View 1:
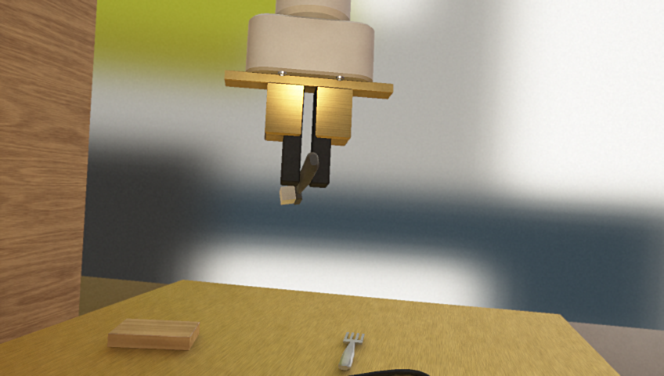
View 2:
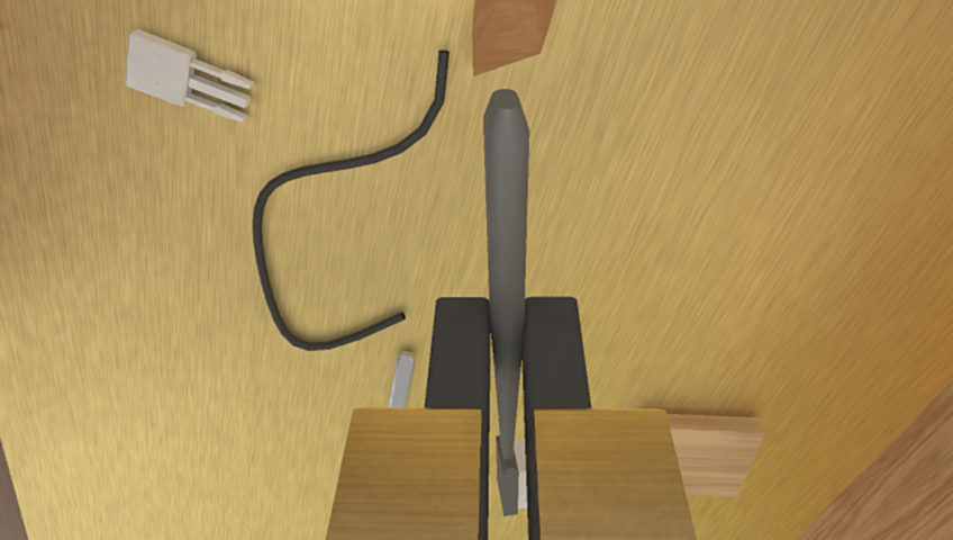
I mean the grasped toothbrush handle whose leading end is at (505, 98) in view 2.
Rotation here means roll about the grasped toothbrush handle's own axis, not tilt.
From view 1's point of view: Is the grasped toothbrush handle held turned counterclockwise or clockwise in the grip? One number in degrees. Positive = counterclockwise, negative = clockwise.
10
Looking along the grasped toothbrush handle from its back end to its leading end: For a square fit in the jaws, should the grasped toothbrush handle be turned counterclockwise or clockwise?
Counterclockwise
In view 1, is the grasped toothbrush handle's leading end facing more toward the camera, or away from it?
Toward
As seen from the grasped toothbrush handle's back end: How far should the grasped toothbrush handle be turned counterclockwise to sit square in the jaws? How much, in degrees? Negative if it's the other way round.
10
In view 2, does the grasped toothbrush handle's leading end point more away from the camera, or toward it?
Toward
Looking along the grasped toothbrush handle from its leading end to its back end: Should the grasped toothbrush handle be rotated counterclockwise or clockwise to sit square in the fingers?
Clockwise
